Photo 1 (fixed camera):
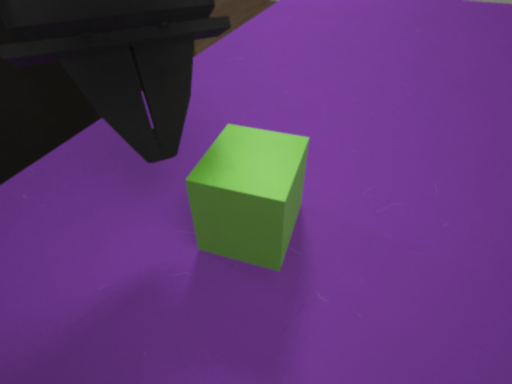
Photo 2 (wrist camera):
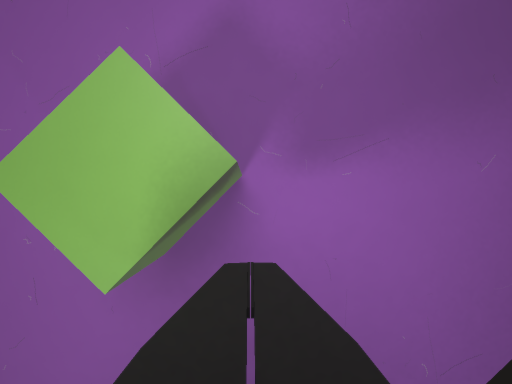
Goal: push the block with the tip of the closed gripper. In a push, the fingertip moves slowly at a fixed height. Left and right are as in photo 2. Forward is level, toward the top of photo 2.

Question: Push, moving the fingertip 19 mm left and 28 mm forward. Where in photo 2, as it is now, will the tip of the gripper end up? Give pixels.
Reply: (191, 178)

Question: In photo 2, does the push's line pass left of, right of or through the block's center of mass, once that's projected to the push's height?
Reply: Right of it

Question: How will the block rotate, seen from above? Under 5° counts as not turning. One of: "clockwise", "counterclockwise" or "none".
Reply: counterclockwise

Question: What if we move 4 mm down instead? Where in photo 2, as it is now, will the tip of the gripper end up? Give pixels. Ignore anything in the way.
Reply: (250, 263)

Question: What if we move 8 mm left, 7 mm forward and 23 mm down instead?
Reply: (231, 235)

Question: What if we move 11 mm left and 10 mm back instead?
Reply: (214, 298)
